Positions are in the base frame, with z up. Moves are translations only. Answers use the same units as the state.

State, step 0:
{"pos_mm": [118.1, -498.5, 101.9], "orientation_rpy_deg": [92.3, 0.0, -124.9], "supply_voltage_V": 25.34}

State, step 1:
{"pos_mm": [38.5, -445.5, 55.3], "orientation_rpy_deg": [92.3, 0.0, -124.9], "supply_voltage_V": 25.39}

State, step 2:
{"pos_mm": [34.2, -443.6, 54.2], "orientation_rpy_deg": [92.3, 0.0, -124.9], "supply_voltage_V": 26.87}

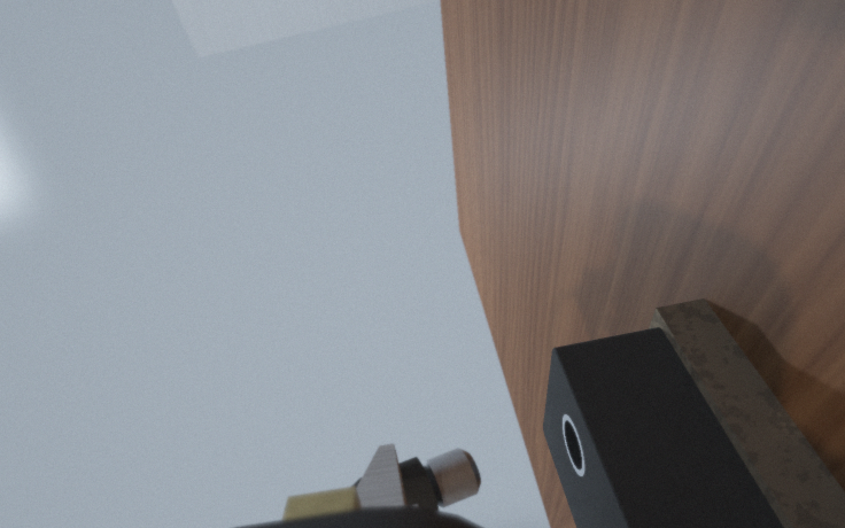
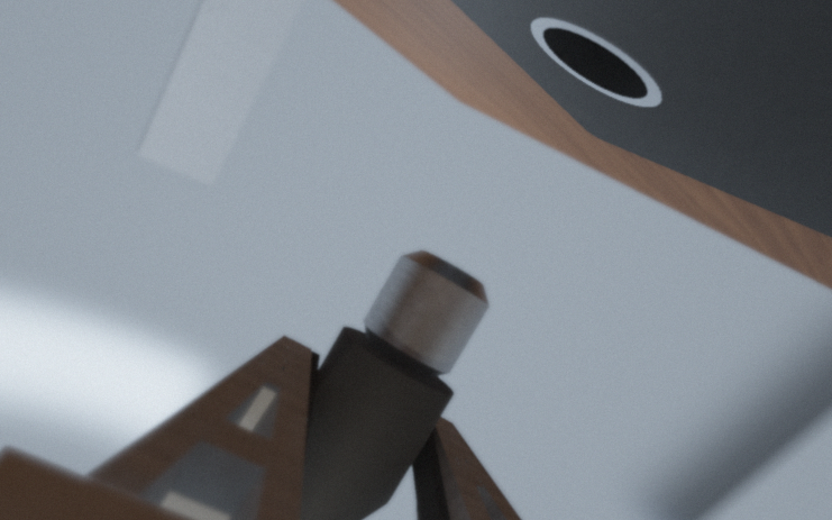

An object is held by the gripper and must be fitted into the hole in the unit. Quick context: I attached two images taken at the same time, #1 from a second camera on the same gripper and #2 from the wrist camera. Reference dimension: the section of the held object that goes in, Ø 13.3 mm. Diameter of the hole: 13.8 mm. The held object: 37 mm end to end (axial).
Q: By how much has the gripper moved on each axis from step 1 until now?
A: [-4.3, 1.9, -1.1]
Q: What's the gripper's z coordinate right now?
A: 54.2 mm
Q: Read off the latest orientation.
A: [92.3, 0.0, -124.9]
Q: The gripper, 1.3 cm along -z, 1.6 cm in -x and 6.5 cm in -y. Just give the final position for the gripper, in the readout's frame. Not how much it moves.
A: [18.2, -508.6, 41.2]
